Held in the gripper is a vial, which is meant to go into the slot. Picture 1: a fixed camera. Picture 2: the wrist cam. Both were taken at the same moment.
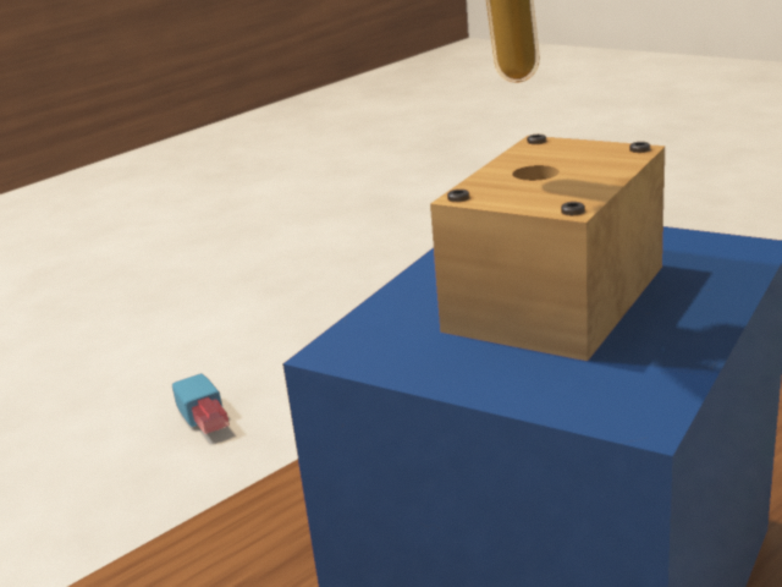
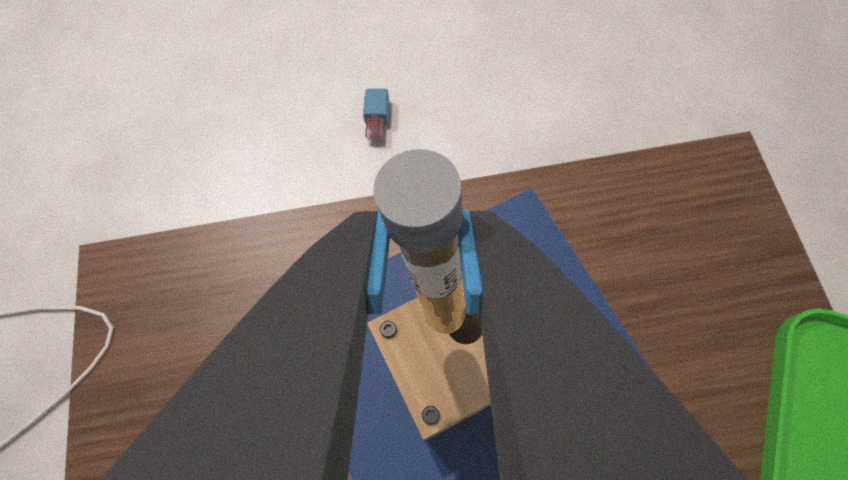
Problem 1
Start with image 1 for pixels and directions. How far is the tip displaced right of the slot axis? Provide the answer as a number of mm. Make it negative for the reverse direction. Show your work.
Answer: Tip at (519, 81), slot at (535, 172)
Gap along the axis ≈ 26.8 mm
Pushed straight in, it lands at (523, 182)
Its miss has a component of 12.7 px left
Scale that way ≈ 3.78 px/mm
Offset = 12.7 / 3.78 = 3.4 mm
Final answer: -3.4
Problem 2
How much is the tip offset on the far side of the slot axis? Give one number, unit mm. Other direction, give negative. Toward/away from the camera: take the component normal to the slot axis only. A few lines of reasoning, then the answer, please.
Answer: Image 1: tip at (519, 81), slot at (535, 172)
Image 2: tip at (445, 318), slot at (465, 325)
Let g be the gap along the axis, d the offset away from image 1's camera, and s the offset to the right in image 1
s ≈ -3.4 mm
In image 1 it looks 23.1 mm out along the axis: 0.95 g + 0.32 d = 23.1
In image 2 it looks 0.7 mm out along the axis: 0.21 g + 0.89 d - 0.4 s = 0.7
Solving: g = 26.7 mm, d = -7.0 mm
Final answer: -7.0
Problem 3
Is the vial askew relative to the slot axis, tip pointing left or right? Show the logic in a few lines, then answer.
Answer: Tip at (519, 81)
10 mm back along its center line: (514, 42)
If it were straight, that would be at (517, 41)
The difference has a component of 3.2 px left
At about 4.06 px/mm, that's 3.2 / 4.06 = 0.8 mm
Its top leans asin(0.8 / 10) = 5° that way, so its tip points right
Final answer: Right
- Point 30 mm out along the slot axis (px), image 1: (532, 61)
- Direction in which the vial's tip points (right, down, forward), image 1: [0.17, 0.89, 0.42]
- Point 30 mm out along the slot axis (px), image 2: (470, 304)
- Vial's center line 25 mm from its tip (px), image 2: (440, 292)
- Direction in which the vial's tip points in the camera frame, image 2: [0.10, 0.39, 0.91]
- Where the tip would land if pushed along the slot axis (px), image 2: (445, 335)
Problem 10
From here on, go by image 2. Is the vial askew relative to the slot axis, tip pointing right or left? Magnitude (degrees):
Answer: 4° right
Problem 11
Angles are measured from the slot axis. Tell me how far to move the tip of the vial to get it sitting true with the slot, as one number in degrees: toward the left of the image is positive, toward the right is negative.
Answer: 4°
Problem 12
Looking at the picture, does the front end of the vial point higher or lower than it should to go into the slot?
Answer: lower
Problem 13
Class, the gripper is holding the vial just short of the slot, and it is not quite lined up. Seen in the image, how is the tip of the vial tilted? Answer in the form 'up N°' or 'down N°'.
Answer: down 2°
